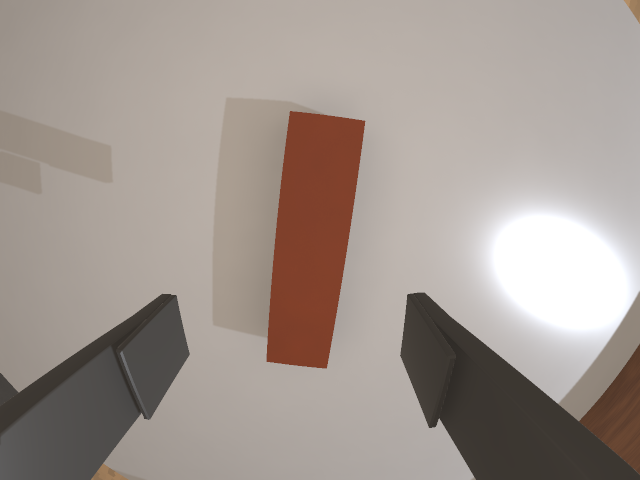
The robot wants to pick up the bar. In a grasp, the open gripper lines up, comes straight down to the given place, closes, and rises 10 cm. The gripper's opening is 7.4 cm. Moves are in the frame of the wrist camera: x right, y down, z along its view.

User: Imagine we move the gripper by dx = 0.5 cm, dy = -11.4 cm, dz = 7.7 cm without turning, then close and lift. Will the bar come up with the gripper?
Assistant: No

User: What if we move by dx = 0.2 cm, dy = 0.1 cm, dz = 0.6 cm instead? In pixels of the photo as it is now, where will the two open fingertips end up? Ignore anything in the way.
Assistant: (194, 323) and (402, 323)

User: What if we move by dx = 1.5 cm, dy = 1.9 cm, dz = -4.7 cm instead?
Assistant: (170, 465) and (509, 450)

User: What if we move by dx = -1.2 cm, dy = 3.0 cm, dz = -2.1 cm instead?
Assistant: (138, 425) and (374, 443)

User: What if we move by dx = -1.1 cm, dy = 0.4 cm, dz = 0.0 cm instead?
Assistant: (158, 335) and (371, 340)
